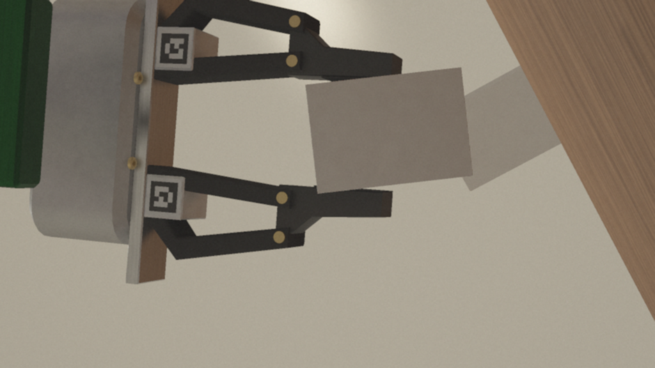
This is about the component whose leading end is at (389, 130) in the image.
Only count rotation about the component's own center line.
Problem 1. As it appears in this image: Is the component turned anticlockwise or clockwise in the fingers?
anticlockwise
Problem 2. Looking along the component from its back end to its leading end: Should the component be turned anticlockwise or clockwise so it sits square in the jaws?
anticlockwise
